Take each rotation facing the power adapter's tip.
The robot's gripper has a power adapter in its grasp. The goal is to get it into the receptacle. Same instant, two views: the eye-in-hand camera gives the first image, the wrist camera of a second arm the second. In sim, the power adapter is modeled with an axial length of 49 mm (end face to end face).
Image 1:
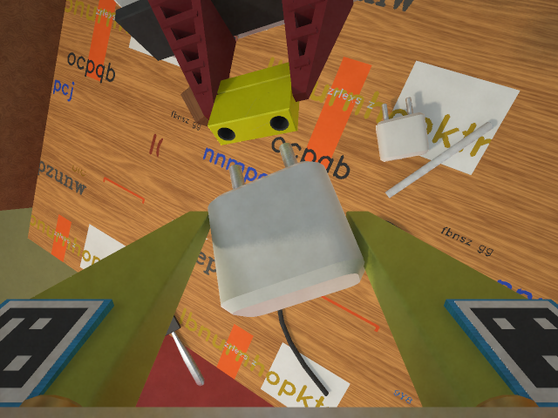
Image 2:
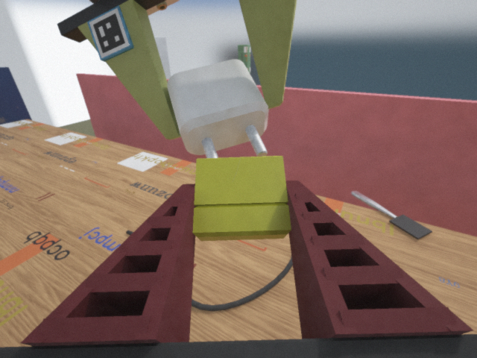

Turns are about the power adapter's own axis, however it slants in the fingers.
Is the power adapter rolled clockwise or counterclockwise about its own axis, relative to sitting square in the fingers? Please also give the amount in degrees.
clockwise, 18°
